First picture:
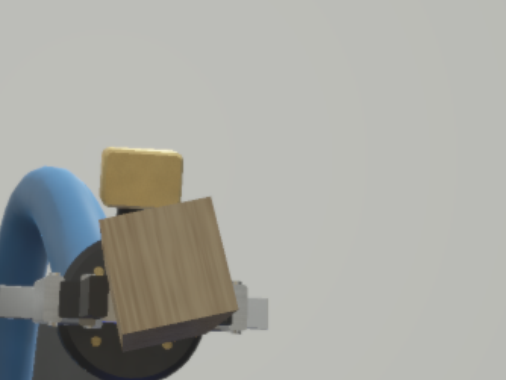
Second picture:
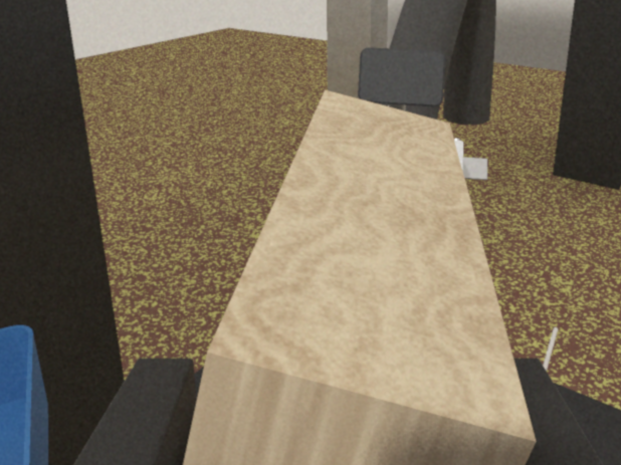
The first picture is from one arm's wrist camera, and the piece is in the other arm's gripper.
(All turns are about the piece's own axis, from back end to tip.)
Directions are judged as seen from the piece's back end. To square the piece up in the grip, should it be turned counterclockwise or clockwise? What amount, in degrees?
Counterclockwise, 14 degrees
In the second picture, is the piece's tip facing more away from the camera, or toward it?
Away
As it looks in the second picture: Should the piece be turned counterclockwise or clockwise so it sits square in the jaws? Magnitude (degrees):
Counterclockwise, 14 degrees
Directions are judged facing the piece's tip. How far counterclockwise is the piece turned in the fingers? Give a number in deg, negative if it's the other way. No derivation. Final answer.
14
